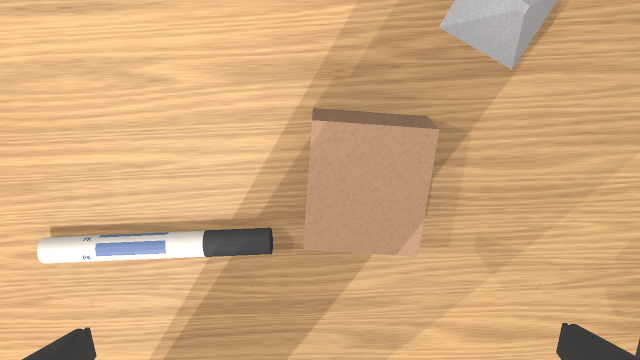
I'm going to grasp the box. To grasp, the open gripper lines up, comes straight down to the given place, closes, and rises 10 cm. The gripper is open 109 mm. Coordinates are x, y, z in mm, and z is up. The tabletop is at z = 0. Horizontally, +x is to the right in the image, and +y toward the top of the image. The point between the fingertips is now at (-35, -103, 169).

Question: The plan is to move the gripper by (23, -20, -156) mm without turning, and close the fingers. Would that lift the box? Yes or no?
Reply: Yes
